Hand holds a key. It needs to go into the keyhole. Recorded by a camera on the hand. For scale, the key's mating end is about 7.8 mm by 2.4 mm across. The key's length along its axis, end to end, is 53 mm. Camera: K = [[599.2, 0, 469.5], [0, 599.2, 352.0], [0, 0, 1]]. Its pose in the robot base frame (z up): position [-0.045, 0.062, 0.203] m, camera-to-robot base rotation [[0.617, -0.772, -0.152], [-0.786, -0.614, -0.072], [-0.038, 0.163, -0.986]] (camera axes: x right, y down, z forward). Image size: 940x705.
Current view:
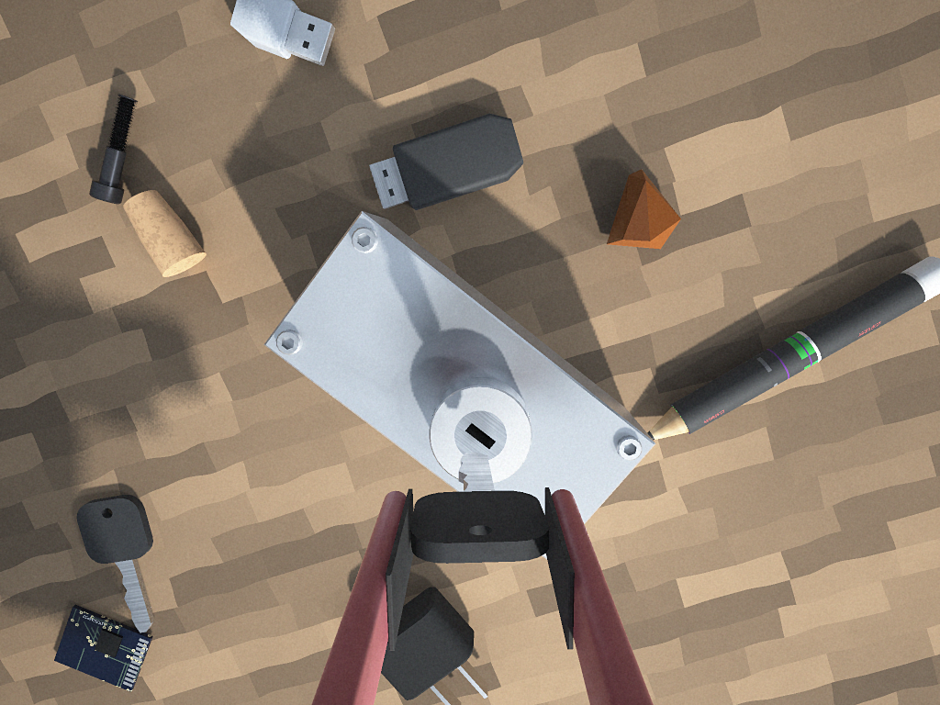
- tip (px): (471, 456)
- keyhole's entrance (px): (480, 436)
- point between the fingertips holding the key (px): (479, 518)
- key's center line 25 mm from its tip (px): (475, 491)
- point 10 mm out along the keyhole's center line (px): (479, 448)
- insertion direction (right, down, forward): [0.04, -0.16, 0.99]
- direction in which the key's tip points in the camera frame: [-0.03, -0.12, 0.99]
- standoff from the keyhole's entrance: 8.4 mm
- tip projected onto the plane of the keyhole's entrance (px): (472, 446)
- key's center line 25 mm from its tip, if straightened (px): (467, 497)

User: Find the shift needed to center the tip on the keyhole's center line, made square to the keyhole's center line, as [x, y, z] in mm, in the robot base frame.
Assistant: [3.5, 0.1, 0.0]

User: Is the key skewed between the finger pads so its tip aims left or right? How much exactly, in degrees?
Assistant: 2 deg left

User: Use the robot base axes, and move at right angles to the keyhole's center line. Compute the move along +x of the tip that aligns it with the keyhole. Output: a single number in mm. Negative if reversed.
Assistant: +3.5

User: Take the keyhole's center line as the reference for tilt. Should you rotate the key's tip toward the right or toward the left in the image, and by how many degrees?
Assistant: Toward the right, 4°

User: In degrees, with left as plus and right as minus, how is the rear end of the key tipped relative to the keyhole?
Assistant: -4°

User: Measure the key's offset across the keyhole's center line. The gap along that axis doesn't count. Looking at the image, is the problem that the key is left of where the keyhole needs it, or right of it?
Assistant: It's left of it.

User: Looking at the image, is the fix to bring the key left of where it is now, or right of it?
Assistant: The fix is to bring it right.

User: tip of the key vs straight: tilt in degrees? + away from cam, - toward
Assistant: +3°

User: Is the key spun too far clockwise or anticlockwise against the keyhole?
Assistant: anticlockwise

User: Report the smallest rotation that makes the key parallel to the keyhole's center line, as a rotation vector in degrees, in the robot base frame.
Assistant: [-1, -4, 0]

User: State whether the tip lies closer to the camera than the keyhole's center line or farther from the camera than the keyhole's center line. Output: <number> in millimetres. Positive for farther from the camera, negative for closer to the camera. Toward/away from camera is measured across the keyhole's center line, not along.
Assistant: +2.9
